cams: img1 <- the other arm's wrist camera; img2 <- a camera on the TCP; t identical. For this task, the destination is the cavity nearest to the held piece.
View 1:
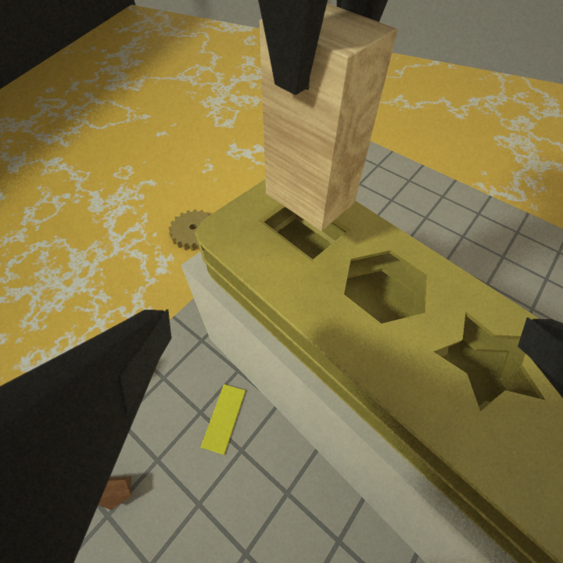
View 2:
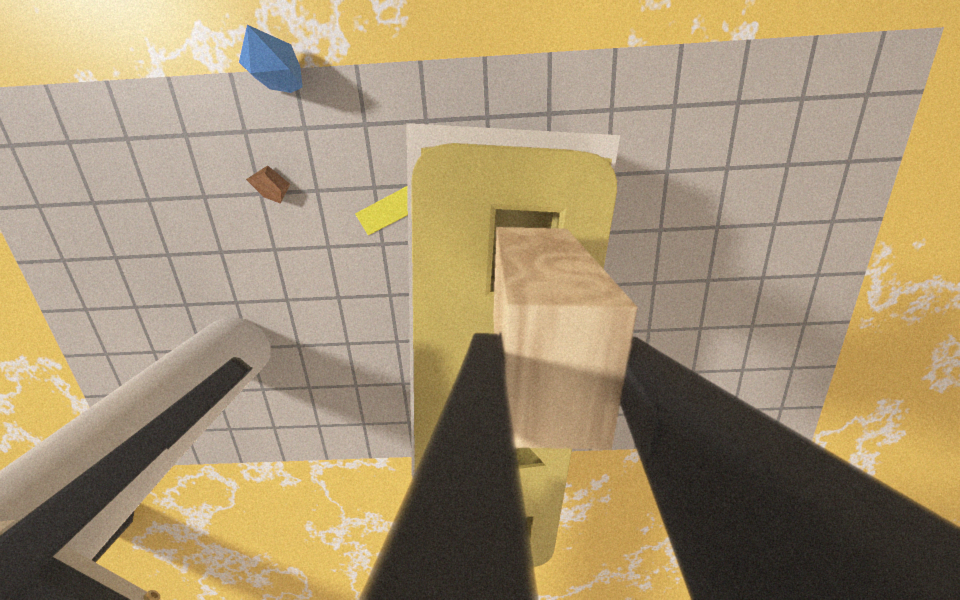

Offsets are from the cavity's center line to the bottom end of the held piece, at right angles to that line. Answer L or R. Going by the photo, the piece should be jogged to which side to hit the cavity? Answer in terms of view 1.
L

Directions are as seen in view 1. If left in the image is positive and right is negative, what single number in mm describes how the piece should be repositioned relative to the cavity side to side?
+1.5 mm

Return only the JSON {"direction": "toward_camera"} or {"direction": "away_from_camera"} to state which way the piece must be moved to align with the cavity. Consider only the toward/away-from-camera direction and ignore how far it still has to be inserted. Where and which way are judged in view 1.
{"direction": "away_from_camera"}

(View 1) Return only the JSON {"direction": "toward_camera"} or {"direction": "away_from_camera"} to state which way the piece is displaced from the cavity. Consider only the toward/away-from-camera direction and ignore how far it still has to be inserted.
{"direction": "toward_camera"}

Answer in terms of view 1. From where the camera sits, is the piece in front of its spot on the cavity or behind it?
in front

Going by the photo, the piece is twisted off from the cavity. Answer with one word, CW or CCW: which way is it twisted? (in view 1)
CCW
